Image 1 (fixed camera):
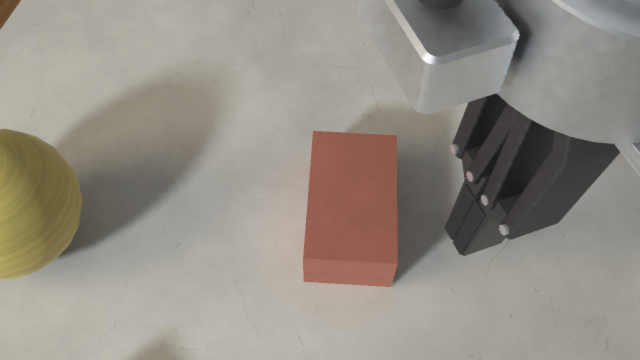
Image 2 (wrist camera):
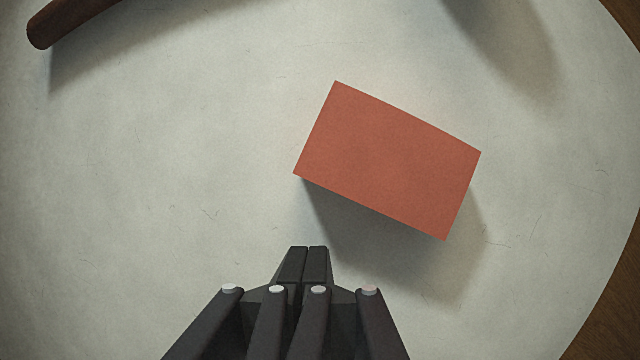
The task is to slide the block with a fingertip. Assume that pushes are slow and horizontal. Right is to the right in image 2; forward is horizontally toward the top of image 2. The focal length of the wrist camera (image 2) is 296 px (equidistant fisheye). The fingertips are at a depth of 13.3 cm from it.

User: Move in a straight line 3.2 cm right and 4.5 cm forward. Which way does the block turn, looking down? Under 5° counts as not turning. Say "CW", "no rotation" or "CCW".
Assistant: no rotation
